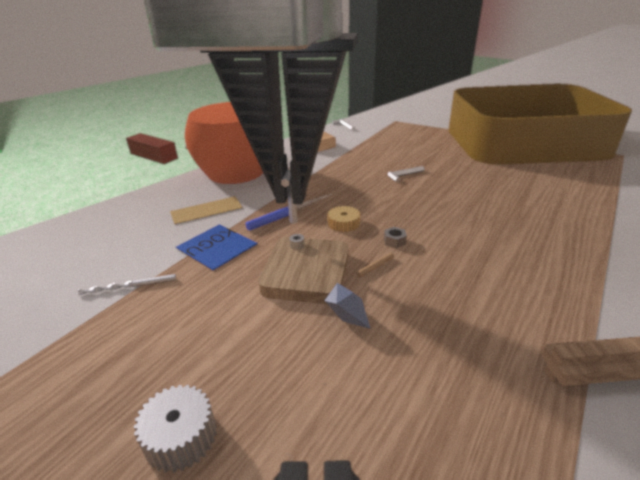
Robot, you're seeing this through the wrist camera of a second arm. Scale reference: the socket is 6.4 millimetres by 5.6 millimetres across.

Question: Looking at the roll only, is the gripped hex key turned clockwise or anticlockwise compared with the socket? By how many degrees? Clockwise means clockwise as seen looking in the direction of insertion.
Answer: Hard to tell from this view: somewhere between 29° clockwise and 26° anticlockwise. I'd look again from closer, or from another side.
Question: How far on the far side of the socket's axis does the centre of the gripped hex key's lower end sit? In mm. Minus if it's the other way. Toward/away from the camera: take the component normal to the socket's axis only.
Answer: 3.7
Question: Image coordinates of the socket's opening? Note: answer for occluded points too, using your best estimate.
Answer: (296, 237)
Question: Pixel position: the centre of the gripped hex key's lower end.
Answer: (293, 222)
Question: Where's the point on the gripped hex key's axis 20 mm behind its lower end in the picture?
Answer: (291, 197)
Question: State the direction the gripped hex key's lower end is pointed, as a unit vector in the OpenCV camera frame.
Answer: [0.04, 0.83, 0.56]
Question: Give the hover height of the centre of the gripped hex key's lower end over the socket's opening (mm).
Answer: 11.6
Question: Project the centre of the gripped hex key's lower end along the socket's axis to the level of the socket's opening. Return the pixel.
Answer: (294, 235)
